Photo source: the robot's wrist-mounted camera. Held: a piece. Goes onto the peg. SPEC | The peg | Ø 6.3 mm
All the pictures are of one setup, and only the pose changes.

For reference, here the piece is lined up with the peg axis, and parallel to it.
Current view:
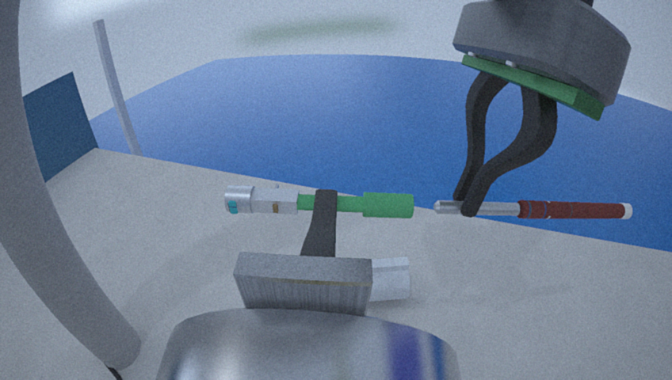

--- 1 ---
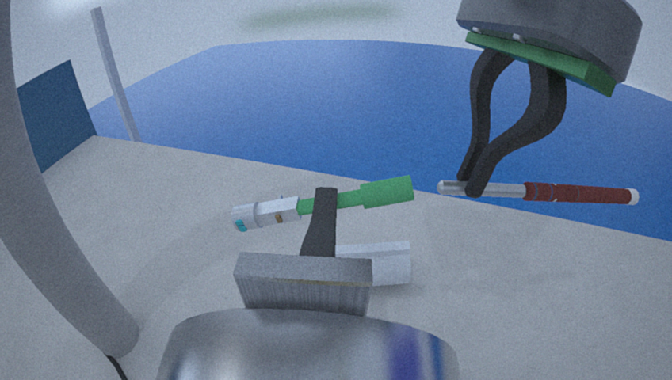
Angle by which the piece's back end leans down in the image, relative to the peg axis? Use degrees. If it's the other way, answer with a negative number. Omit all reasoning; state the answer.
13
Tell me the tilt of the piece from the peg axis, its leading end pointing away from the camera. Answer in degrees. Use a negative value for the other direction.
-11
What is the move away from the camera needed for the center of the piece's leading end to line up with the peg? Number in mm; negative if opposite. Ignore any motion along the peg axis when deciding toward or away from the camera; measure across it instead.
1.7
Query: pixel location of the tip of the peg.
(438, 187)
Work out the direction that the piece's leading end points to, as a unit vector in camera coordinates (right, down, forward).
[0.96, -0.18, -0.20]
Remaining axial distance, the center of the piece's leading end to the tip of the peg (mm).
12.1 mm

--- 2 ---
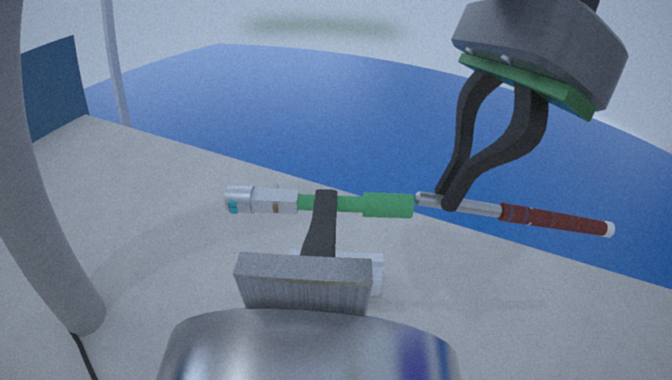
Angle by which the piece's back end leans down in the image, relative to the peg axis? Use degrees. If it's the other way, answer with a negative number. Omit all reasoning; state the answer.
7
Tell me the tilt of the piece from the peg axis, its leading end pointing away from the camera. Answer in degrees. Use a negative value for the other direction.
-3
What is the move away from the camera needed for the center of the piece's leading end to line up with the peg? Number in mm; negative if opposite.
-0.5
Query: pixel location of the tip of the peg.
(414, 197)
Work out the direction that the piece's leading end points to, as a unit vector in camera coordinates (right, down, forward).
[1.00, 0.04, -0.01]
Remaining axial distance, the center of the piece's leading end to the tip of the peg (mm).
0.8 mm

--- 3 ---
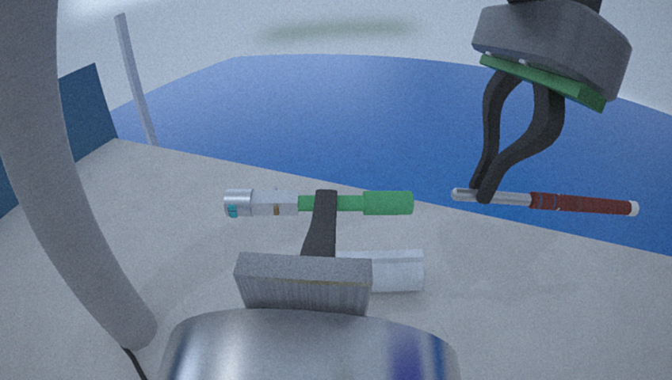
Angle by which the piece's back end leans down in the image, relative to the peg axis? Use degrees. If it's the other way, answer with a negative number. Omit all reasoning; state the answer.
4
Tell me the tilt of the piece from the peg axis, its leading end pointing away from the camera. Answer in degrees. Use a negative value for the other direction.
6
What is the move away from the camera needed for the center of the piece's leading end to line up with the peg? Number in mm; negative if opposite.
7.1
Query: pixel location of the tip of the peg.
(452, 193)
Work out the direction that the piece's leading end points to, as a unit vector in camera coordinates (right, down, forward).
[1.00, 0.00, 0.04]
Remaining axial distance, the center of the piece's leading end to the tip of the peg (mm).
21.6 mm
